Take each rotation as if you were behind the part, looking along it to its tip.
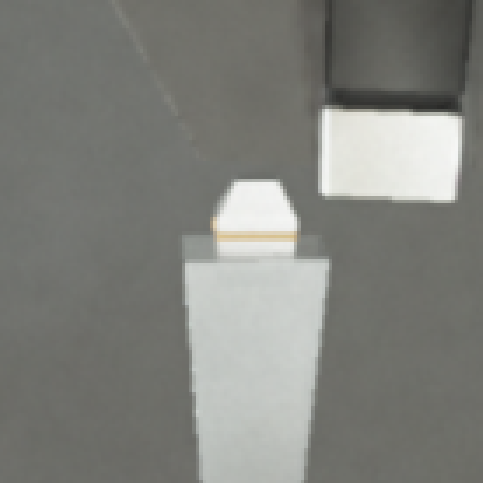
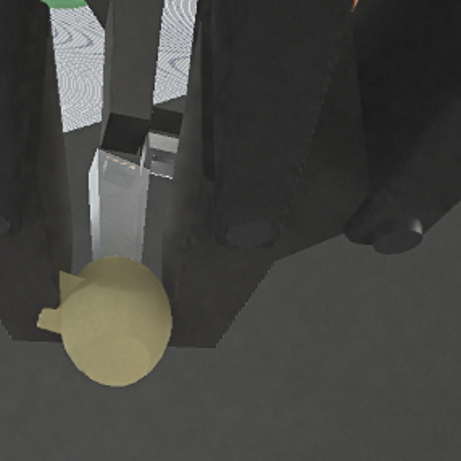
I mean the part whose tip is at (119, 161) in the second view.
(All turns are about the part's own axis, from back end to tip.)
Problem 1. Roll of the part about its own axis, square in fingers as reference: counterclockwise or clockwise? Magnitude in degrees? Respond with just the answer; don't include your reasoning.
clockwise, 19°

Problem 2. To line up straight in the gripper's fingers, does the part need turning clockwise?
no

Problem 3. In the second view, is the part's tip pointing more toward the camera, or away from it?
away
